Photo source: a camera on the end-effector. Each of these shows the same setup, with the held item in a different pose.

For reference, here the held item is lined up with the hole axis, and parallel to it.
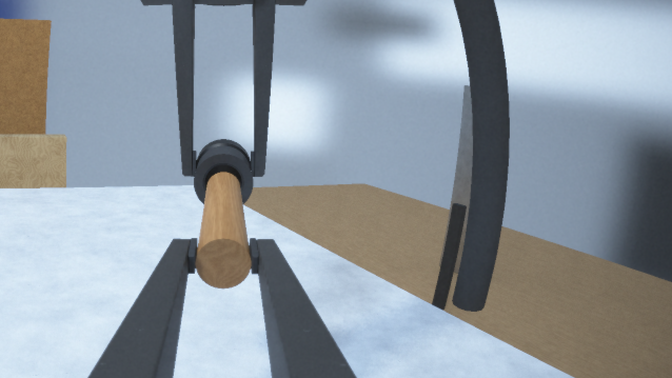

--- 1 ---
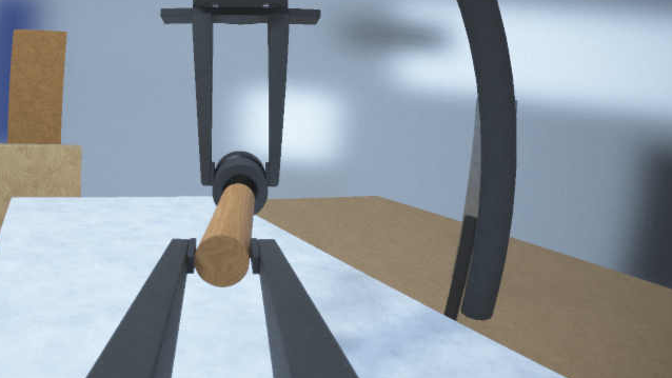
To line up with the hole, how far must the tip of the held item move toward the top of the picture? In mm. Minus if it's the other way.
-2
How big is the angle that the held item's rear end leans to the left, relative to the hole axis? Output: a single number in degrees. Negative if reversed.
3.2

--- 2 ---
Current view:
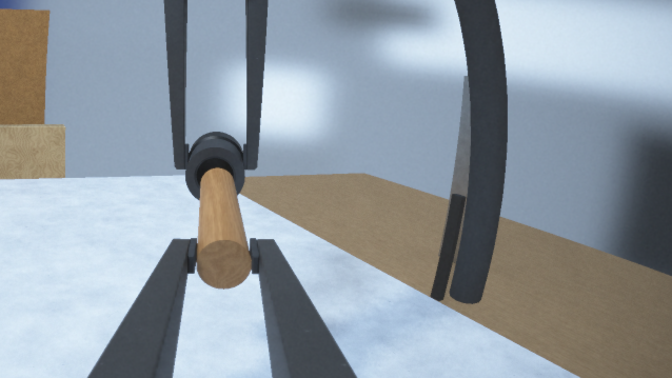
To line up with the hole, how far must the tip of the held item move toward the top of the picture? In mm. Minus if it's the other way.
1
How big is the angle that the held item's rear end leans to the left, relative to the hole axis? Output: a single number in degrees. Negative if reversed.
-2.1

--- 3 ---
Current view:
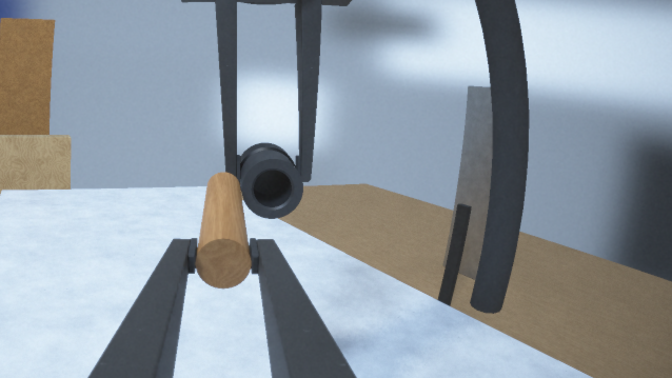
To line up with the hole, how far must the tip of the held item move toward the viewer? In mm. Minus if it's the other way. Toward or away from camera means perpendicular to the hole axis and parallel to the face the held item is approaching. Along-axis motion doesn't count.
-7
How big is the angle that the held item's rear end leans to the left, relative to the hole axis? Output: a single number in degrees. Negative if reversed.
0.0

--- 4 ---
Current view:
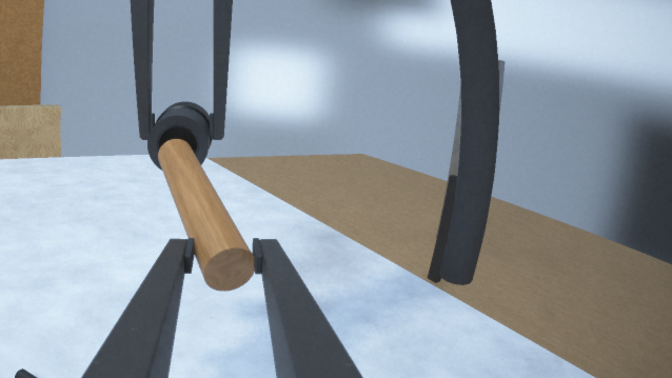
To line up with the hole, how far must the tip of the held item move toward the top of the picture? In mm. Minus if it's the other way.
2
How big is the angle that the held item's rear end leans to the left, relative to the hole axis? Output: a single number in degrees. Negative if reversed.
-16.4

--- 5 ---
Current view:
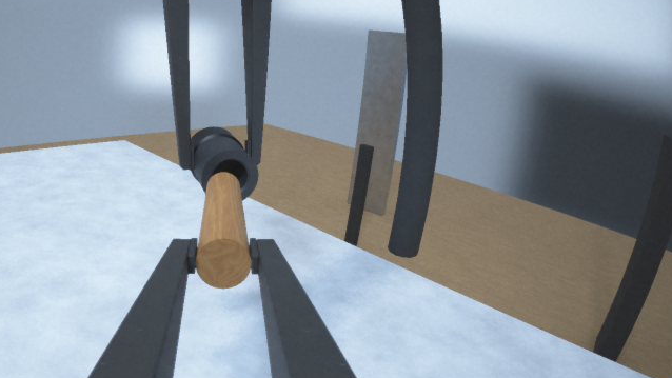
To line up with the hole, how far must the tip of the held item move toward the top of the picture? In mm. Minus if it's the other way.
0
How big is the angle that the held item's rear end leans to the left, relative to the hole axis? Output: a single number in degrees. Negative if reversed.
13.7

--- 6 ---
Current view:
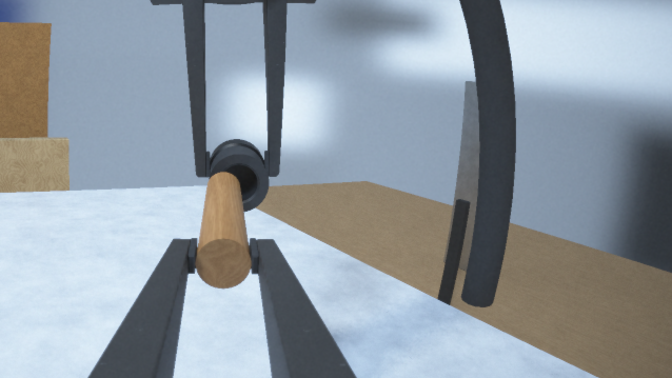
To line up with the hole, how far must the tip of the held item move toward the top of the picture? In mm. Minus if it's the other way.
0
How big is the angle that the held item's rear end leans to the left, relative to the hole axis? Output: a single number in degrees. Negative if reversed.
0.0
